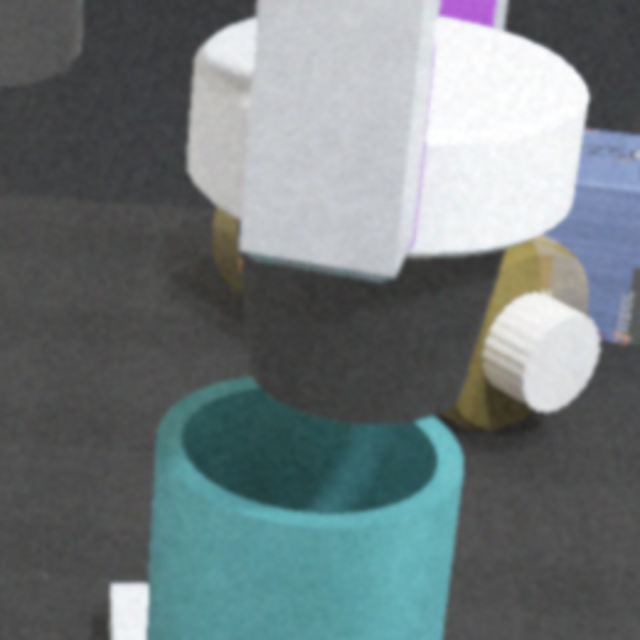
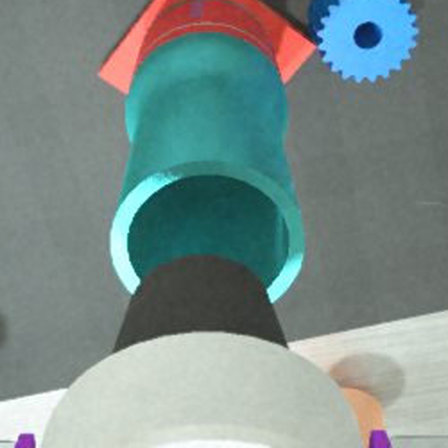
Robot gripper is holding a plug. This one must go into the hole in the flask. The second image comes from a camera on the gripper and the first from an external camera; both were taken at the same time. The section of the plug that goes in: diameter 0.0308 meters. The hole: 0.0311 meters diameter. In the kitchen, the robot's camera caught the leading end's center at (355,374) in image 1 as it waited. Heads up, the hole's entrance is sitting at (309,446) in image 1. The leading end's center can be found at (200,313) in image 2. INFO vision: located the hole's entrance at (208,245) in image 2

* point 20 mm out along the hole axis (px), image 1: (322,299)
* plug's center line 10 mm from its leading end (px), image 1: (363,297)
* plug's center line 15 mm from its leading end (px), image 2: (201,389)
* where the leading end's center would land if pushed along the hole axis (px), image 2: (200,267)
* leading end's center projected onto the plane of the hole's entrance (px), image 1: (346,460)

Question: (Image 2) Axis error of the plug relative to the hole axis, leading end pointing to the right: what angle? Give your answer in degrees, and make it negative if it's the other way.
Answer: -1

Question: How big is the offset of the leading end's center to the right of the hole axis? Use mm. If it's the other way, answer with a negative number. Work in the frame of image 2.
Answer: -1.4

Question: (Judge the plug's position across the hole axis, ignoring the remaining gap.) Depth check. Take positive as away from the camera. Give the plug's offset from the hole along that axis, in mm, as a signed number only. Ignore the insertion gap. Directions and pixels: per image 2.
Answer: +4.9

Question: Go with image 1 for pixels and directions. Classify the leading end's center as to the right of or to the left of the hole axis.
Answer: right
